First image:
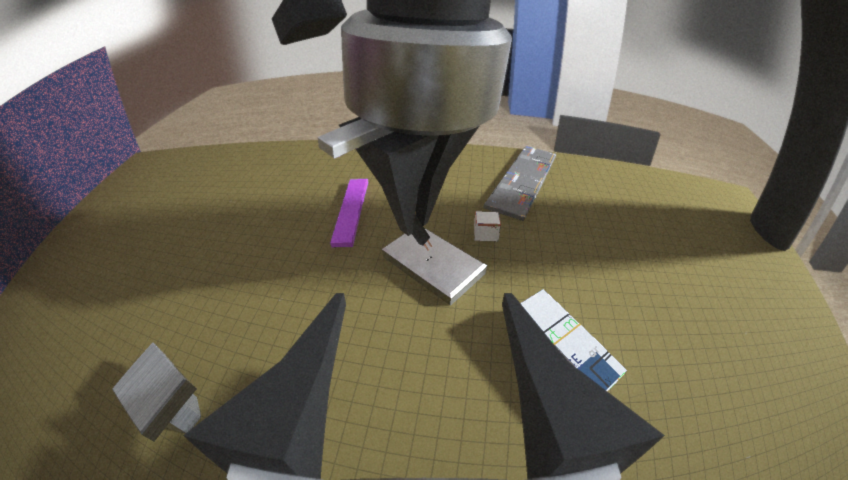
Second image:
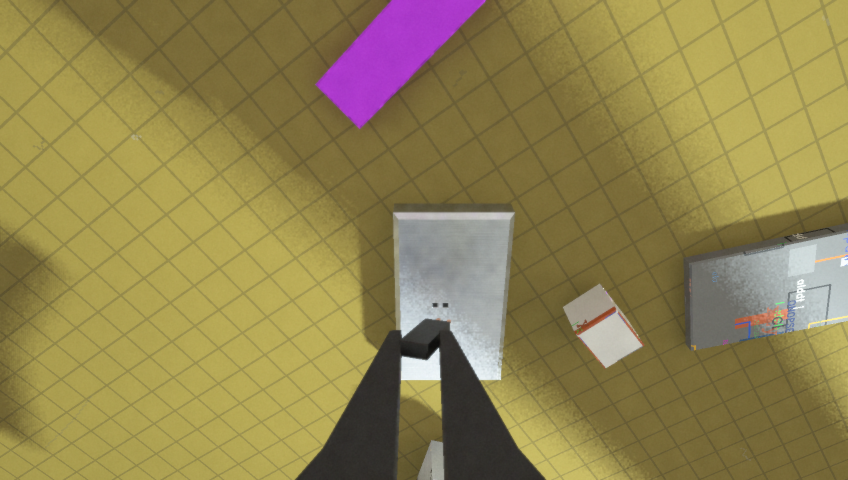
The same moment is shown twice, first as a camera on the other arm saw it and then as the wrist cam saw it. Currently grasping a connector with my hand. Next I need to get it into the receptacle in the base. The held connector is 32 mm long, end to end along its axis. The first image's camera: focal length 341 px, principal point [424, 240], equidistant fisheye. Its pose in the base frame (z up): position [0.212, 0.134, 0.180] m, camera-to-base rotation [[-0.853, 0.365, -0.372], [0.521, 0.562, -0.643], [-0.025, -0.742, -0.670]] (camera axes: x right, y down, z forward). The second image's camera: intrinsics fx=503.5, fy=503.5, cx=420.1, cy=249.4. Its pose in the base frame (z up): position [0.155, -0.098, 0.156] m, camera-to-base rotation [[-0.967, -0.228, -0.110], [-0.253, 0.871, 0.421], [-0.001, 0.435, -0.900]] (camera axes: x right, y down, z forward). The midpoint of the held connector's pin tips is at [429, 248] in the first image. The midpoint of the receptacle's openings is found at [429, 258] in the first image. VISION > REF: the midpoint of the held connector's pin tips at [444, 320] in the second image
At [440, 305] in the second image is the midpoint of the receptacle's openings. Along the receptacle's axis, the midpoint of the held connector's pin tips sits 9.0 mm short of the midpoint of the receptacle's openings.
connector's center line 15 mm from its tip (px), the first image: [419, 233]
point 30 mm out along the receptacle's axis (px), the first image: [428, 225]
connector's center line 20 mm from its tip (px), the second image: [425, 338]
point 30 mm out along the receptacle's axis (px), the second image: [443, 361]
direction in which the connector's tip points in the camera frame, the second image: [0.31, -0.12, 0.94]
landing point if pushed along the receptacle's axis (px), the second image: [443, 305]
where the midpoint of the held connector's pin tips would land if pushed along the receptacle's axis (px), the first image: [430, 257]

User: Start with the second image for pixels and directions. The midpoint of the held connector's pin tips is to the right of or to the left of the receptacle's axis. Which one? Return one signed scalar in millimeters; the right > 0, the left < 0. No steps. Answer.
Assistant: +0.9

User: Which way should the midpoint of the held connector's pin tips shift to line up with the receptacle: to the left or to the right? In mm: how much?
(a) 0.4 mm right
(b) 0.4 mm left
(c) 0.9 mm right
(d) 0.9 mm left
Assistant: d

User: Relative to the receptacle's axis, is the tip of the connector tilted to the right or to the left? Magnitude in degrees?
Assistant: right, 16°

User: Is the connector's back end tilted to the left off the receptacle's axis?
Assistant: yes

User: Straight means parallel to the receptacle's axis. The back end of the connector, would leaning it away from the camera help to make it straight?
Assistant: Yes

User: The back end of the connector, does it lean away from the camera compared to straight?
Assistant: No

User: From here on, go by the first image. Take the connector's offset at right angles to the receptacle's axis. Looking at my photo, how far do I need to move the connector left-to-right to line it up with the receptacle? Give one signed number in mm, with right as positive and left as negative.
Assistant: -0.7 mm

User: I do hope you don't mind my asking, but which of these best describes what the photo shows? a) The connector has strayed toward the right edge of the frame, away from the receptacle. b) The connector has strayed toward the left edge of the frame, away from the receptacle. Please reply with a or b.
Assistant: a
